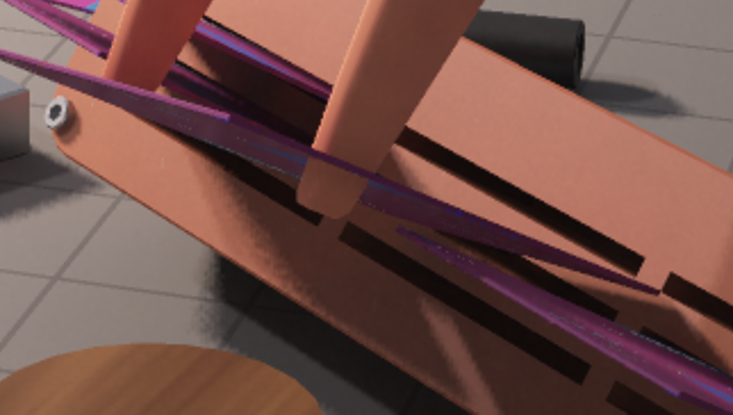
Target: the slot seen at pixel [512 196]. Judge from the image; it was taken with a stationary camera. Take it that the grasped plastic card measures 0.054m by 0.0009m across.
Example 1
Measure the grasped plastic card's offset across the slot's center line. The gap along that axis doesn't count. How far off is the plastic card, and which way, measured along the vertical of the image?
6.6 mm toward the bottom
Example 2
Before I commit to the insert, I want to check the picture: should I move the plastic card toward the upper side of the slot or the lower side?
Move it toward the upper side in the picture.
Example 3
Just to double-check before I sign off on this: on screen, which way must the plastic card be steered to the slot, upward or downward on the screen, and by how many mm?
Upward, 6.6 mm
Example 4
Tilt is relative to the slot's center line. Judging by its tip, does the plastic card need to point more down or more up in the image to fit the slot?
down
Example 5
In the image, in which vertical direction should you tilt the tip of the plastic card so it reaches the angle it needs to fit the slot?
Down
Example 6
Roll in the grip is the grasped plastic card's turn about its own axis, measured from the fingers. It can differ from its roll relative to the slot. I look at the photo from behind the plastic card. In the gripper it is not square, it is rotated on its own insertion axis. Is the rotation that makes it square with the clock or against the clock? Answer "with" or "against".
with
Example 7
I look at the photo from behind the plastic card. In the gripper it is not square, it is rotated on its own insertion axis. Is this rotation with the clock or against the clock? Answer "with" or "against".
against
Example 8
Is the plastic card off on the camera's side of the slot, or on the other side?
the camera's side
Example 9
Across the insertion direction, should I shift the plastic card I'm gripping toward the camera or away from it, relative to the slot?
I should shift it away from the camera.
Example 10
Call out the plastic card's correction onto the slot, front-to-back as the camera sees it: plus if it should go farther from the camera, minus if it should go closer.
+7.6 mm
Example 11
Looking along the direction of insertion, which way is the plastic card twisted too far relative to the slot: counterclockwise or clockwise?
counterclockwise
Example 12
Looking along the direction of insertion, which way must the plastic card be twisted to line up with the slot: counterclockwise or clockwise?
clockwise
